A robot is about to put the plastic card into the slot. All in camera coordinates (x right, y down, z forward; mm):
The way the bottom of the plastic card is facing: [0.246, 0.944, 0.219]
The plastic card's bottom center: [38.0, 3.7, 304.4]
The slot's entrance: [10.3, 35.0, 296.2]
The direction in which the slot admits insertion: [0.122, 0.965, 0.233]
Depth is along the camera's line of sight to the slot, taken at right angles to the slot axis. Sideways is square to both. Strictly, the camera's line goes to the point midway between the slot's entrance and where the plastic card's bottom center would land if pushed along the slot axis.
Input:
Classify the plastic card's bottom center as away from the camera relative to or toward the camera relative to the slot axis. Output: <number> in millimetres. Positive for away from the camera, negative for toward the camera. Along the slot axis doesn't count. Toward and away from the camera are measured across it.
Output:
+16.7
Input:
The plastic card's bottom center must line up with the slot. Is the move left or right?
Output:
left
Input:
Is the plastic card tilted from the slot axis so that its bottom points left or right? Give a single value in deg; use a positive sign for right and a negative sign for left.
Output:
+7
